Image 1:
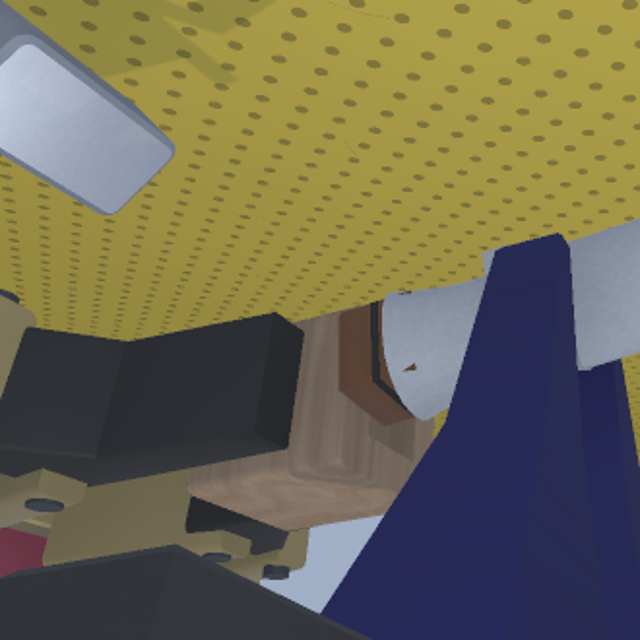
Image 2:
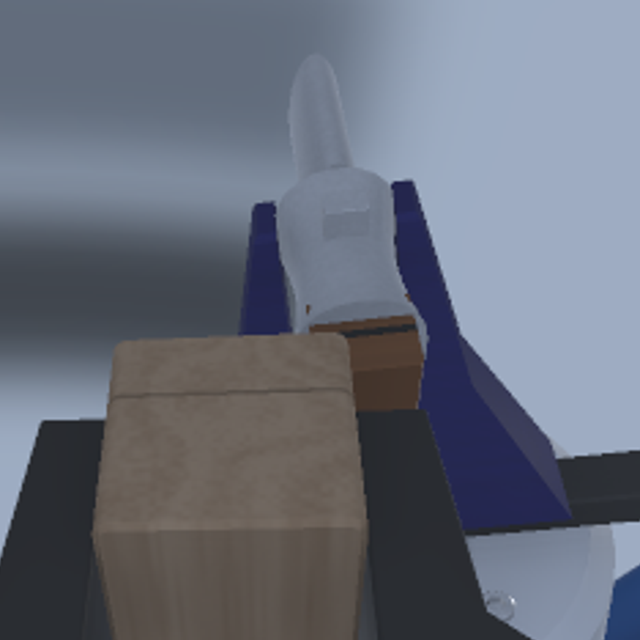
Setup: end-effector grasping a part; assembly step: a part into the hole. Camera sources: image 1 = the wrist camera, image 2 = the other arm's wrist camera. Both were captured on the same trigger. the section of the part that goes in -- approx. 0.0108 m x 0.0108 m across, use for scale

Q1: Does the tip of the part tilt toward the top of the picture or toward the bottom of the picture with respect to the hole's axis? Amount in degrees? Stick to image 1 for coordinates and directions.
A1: 4.9° down
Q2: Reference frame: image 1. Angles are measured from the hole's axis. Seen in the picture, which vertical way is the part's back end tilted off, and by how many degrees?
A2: Up, 4.9°
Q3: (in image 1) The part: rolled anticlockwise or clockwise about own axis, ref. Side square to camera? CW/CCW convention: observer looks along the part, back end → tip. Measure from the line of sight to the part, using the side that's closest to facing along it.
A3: clockwise
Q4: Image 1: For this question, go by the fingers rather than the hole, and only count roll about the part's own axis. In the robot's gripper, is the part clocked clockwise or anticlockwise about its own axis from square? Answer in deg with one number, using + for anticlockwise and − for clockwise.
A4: 5.1
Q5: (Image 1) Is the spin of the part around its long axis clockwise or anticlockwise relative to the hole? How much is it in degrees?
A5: 1.8° clockwise
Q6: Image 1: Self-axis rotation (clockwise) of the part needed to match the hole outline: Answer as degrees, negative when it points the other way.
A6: -1.8
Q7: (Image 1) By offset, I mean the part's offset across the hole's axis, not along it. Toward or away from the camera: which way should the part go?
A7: Away from the camera
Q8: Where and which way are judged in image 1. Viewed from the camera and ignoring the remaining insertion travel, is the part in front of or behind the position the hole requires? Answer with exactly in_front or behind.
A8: in_front
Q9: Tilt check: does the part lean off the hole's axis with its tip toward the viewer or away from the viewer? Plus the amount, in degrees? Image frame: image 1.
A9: 7.1° toward
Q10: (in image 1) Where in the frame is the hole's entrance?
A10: (394, 408)
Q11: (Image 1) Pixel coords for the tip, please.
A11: (360, 371)
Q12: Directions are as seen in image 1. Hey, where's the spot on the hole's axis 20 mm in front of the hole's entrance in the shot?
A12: (526, 381)
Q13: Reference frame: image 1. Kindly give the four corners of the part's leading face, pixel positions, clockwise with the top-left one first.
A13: (338, 316), (378, 354), (380, 424), (338, 390)
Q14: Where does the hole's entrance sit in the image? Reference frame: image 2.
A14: (232, 423)
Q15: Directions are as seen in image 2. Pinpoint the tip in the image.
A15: (368, 403)
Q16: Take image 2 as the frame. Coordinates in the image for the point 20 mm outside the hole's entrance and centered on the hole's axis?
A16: (232, 305)
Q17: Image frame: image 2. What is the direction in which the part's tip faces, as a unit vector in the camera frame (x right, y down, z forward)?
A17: [0.02, 0.83, -0.56]
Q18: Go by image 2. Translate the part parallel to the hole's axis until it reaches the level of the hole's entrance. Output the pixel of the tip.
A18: (371, 427)
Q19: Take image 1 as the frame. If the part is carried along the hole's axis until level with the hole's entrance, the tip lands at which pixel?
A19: (335, 376)
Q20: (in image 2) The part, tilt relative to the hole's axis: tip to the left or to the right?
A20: right
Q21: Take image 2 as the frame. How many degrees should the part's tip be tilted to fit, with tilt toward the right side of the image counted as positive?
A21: -3.5°
